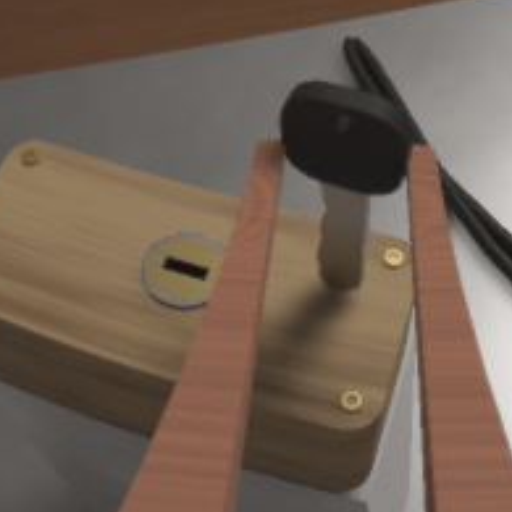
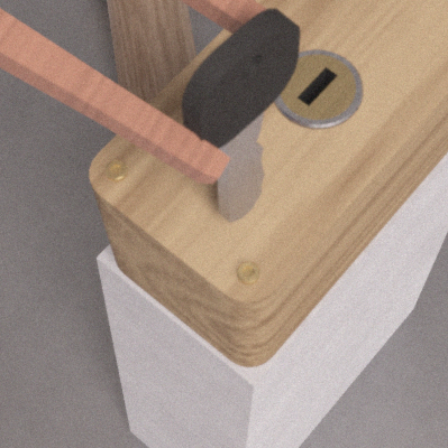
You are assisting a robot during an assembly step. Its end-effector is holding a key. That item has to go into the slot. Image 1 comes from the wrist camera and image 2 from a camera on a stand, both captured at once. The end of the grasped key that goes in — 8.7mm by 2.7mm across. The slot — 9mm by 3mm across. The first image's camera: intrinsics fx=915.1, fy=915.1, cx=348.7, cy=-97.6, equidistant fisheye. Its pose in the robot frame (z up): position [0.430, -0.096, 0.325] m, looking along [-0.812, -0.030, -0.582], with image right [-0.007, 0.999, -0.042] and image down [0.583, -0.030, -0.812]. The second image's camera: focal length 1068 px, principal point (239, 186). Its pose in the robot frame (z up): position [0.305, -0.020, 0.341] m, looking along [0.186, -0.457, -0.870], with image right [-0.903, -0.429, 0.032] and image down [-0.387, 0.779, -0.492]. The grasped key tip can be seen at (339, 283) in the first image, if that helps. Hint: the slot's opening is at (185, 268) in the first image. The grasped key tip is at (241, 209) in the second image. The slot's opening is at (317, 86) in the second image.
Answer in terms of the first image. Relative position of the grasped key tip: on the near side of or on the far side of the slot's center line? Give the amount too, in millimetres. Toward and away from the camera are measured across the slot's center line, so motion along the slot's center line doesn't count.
Near side, 6 mm
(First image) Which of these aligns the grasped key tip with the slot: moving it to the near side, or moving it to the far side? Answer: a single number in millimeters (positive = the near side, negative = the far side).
-6
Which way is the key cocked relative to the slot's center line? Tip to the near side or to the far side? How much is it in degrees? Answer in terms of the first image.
Near side, 1°
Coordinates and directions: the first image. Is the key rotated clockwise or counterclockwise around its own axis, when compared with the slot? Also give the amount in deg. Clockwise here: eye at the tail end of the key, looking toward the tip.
Clockwise, 4°
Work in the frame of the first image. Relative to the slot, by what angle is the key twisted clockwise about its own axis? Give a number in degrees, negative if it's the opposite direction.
4
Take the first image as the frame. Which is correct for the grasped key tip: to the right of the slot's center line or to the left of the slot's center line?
Right
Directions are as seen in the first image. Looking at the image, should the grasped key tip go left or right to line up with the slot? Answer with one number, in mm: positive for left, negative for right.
29
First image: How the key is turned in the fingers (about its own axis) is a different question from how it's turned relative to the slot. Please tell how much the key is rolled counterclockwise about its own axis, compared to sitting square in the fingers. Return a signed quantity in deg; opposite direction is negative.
-18
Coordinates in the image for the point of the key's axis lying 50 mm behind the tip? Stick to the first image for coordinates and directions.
(346, 115)
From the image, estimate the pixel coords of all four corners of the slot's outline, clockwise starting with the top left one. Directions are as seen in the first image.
(167, 256), (210, 268), (204, 281), (161, 268)
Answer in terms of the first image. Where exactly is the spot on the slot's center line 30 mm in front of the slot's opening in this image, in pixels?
(166, 179)
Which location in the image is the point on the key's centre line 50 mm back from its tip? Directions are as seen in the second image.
(242, 58)
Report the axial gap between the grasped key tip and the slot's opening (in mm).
0 mm
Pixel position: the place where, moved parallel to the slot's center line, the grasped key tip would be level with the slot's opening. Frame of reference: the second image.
(241, 209)
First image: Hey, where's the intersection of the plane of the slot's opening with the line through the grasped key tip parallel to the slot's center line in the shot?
(339, 284)
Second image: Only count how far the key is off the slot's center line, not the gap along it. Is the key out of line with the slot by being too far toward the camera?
Yes
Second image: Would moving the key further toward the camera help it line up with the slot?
No
